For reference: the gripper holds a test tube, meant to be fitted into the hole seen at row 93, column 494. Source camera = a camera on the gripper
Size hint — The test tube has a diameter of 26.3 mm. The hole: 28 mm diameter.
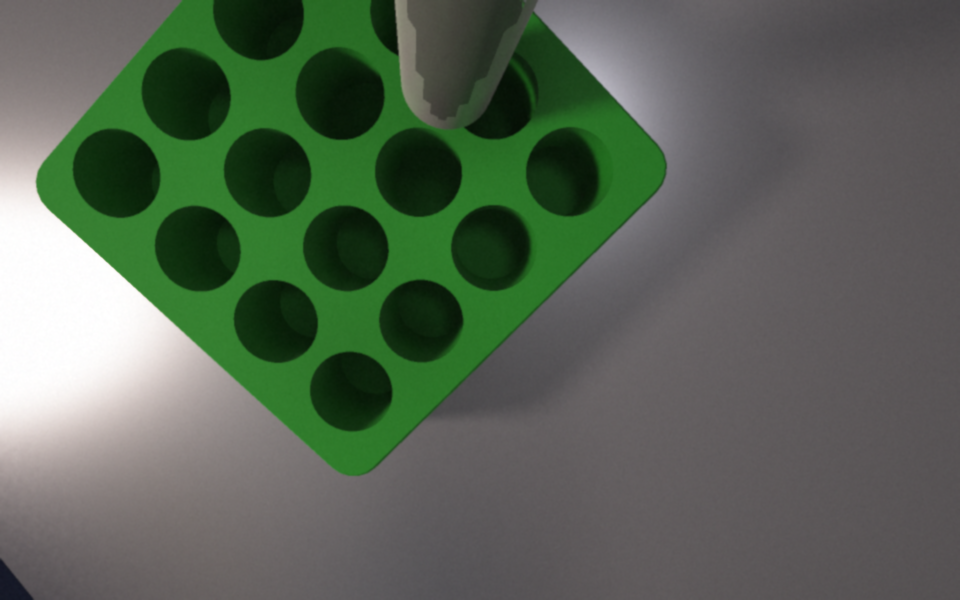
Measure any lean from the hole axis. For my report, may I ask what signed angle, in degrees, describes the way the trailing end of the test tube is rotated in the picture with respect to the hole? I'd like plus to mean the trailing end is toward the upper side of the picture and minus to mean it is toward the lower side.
+3°
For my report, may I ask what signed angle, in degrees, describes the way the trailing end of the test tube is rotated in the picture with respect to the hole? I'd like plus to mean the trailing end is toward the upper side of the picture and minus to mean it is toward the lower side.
+3°
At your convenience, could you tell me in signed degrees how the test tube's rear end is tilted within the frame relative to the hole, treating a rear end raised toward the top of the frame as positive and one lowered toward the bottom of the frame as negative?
+3°
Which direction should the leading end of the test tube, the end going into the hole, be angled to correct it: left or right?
right
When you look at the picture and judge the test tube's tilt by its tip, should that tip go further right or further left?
The tip should go further right.
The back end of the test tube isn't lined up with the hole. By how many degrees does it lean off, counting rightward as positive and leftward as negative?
+7°
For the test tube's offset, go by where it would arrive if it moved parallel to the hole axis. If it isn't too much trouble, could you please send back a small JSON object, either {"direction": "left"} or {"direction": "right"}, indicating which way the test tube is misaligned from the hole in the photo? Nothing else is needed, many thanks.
{"direction": "left"}
